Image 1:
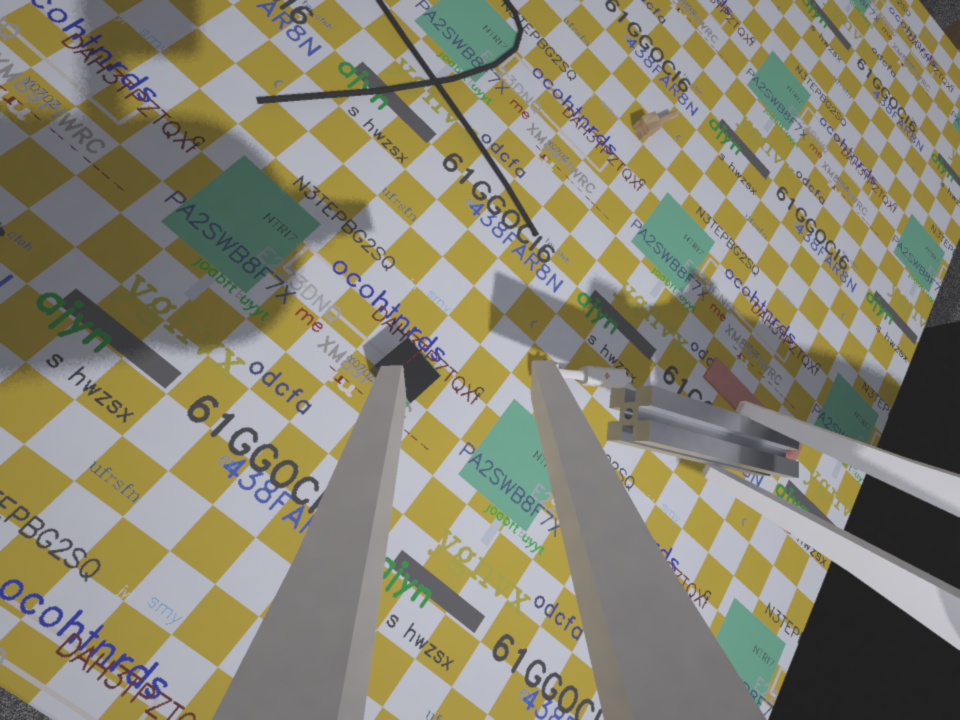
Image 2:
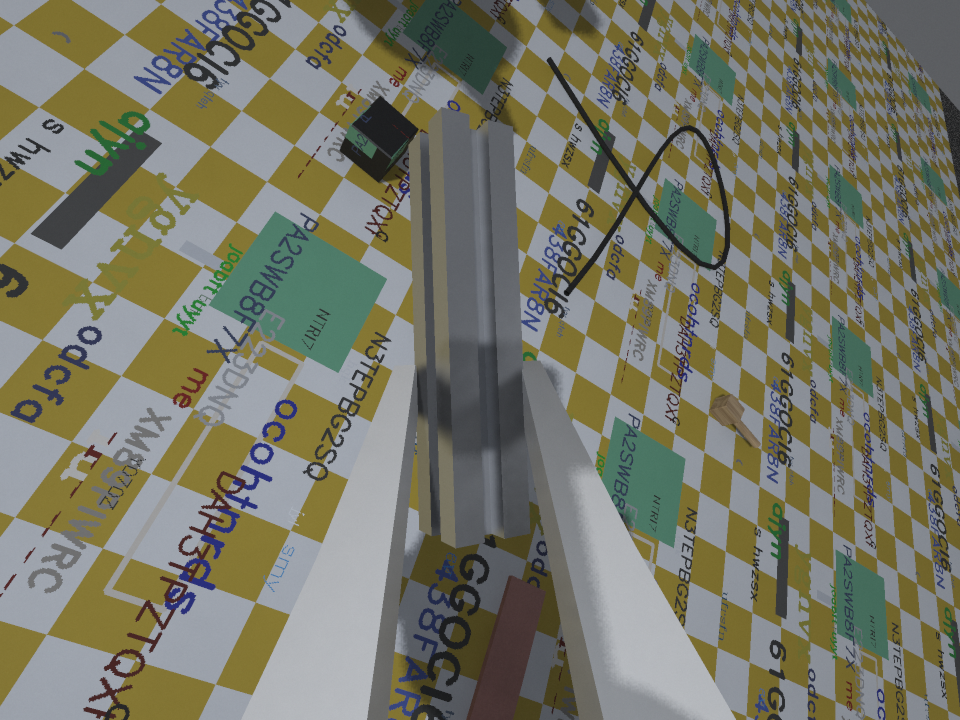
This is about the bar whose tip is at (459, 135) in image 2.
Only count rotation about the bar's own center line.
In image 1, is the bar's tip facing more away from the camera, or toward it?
Toward

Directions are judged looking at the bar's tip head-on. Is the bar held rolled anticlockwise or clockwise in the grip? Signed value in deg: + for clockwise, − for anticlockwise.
-28

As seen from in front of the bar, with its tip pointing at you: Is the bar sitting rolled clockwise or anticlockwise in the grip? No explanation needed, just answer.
Anticlockwise
